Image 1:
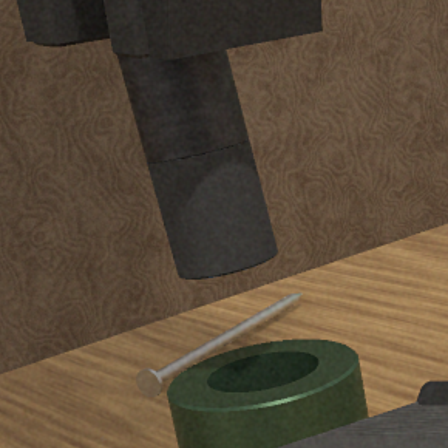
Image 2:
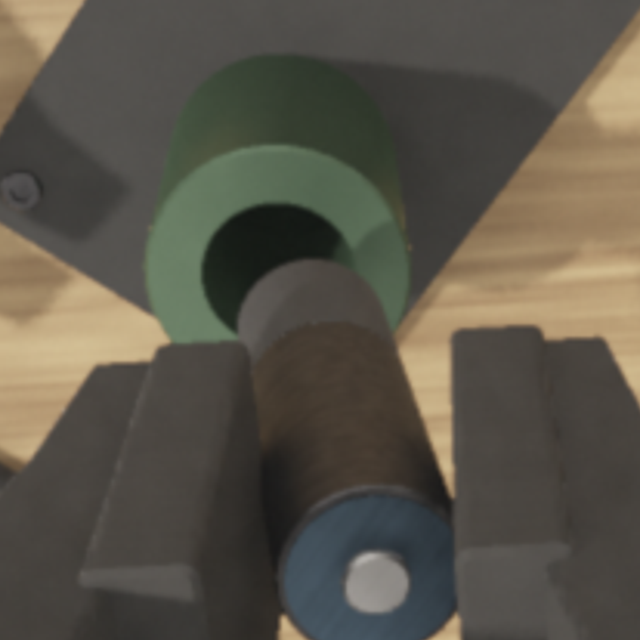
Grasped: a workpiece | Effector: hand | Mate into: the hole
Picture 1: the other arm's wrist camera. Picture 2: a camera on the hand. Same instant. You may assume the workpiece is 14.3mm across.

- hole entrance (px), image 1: (263, 371)
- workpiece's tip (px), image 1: (229, 265)
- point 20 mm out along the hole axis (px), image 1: (236, 237)
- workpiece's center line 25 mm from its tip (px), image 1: (182, 91)
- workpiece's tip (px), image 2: (312, 329)
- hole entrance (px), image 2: (279, 276)
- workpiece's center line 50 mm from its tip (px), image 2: (375, 576)
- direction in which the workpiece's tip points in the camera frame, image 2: [-0.20, -0.45, 0.87]
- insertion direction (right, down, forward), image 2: [-0.11, -0.48, 0.87]
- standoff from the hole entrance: 15.4 mm
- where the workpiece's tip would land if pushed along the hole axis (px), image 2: (312, 272)
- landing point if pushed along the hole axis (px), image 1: (249, 367)

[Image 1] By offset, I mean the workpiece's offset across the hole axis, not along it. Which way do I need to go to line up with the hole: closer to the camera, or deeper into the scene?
Closer to the camera.

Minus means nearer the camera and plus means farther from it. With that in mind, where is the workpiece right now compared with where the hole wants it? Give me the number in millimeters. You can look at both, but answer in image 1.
+2.9 mm

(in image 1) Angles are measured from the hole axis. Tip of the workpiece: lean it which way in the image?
Left

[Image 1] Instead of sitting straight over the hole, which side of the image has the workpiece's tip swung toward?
Right

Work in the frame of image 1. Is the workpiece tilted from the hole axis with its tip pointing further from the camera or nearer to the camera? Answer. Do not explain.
nearer

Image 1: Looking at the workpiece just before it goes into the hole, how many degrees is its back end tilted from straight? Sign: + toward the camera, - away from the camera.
-4°

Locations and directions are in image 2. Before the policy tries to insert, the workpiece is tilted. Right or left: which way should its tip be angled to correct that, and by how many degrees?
Right, 5 degrees

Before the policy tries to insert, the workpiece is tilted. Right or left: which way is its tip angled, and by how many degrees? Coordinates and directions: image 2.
Left, 5 degrees
